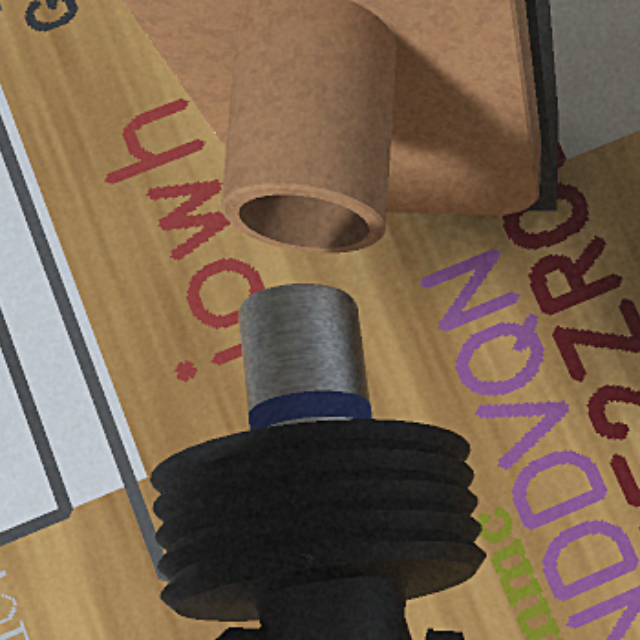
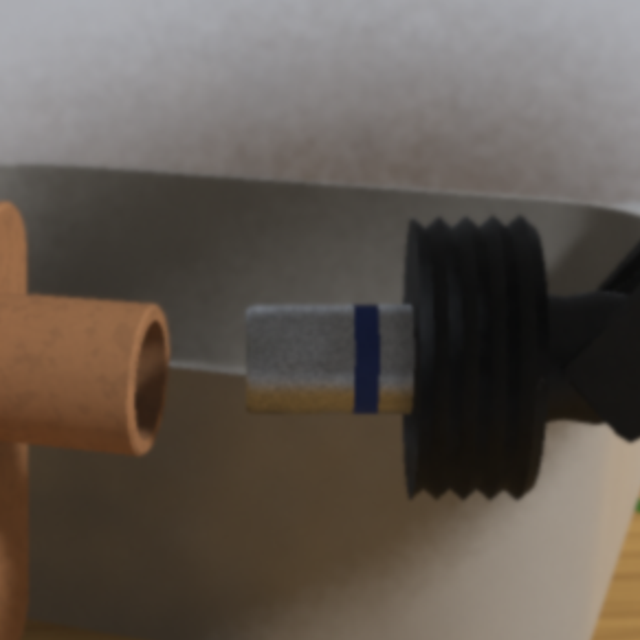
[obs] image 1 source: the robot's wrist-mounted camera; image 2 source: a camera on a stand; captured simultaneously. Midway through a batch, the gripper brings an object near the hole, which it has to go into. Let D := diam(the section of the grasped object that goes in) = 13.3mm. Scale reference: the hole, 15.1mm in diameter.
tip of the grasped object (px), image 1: (298, 307)
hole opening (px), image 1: (305, 223)
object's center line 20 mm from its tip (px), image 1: (317, 473)
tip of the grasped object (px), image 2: (247, 360)
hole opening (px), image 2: (150, 380)
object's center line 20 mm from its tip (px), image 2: (414, 359)
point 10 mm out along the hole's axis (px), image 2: (229, 387)
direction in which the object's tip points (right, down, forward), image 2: [-0.99, 0.00, 0.16]
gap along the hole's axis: 1.19 cm
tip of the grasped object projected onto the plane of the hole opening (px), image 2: (153, 352)
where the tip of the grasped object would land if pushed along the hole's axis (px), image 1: (305, 210)
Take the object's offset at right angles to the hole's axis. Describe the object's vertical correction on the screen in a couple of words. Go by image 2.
Move it down
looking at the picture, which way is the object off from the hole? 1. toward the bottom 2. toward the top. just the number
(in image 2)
2
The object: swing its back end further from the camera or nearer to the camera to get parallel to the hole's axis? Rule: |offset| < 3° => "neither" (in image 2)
nearer
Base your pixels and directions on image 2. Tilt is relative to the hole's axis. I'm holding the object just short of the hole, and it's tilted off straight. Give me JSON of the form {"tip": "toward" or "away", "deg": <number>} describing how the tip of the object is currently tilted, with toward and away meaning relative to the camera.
{"tip": "toward", "deg": 10}
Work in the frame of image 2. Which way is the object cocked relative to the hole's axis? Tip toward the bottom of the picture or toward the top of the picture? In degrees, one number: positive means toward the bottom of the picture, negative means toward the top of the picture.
5
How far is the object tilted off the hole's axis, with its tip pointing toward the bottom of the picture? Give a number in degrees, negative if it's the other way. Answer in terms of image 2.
5
